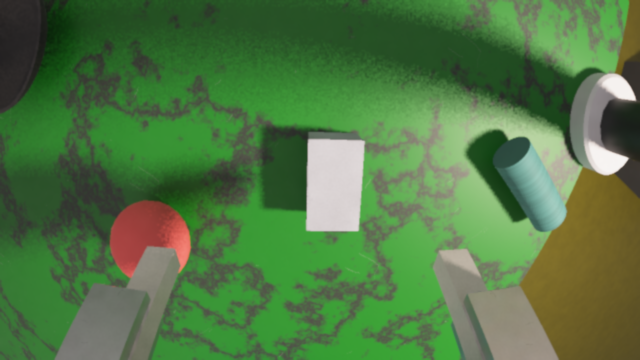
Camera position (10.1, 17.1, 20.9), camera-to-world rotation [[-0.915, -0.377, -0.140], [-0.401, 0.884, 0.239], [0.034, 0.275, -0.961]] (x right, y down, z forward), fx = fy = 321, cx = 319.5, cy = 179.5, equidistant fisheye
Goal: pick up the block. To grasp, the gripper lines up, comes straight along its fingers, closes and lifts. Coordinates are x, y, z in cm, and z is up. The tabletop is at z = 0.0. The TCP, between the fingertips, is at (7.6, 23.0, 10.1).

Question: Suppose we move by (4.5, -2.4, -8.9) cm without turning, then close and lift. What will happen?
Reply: A finger hits the block on the way in.

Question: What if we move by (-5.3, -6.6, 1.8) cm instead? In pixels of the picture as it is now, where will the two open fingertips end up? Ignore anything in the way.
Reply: (380, 172) and (608, 177)

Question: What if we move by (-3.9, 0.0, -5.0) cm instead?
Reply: (277, 238) and (456, 236)
